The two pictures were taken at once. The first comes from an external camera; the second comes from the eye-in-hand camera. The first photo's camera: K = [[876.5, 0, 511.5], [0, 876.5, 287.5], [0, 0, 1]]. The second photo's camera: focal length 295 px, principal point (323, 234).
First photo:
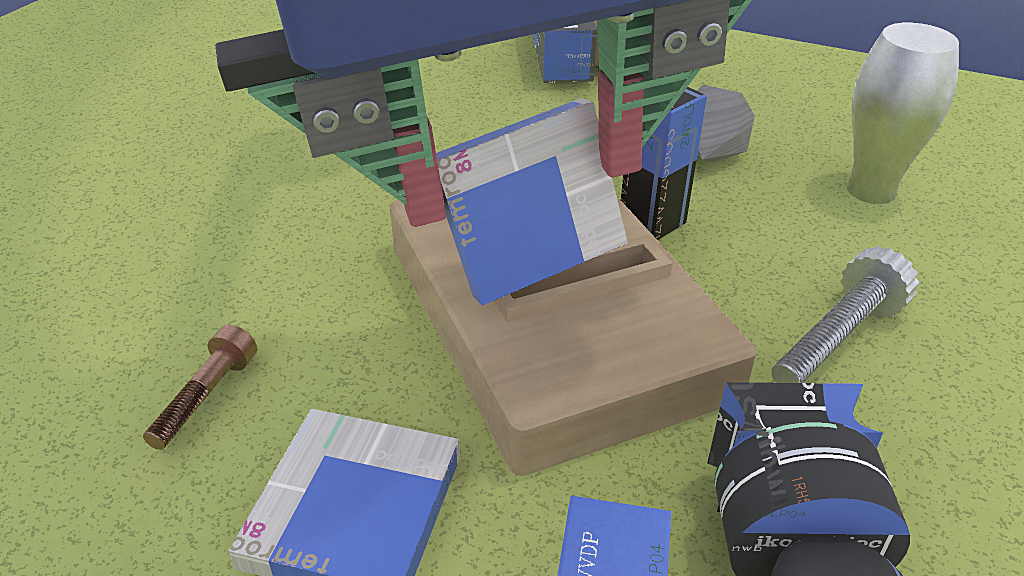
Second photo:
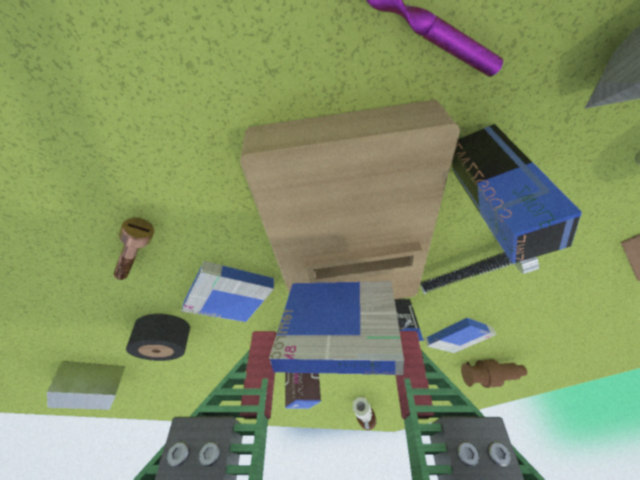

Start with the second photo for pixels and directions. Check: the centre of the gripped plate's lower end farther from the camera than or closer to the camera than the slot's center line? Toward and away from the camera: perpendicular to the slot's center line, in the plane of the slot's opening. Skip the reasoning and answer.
Farther

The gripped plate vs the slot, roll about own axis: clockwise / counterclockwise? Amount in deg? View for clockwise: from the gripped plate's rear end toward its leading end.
0°

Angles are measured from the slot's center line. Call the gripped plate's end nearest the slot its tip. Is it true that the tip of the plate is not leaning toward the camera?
Yes

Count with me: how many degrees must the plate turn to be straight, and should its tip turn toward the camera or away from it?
21 degrees, toward the camera.

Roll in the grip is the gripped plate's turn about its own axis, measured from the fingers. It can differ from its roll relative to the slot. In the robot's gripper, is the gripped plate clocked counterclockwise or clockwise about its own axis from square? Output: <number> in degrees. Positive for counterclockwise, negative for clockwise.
+6

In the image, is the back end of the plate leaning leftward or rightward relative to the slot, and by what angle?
Leftward, 7°

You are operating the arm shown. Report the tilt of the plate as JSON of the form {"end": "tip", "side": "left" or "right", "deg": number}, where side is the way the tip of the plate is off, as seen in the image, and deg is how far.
{"end": "tip", "side": "right", "deg": 7}

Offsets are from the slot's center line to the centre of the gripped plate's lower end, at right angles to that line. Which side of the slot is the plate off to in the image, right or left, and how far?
Left, 10.8 mm

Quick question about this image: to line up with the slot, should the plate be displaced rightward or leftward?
It should be displaced rightward.
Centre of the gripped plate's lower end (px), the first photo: (551, 270)
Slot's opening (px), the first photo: (580, 270)
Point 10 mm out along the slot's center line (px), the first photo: (582, 239)
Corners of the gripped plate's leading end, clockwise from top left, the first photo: (473, 297), (615, 237), (628, 243), (481, 306)
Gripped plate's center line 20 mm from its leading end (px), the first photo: (530, 197)
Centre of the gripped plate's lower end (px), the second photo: (341, 288)
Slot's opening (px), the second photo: (363, 267)
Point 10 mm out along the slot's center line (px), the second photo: (368, 288)
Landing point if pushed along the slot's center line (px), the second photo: (339, 276)
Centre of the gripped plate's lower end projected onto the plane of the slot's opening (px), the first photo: (550, 288)

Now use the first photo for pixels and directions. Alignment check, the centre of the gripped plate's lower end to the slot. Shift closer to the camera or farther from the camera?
Farther

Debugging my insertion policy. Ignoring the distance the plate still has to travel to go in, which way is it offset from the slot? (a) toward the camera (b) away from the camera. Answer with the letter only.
a
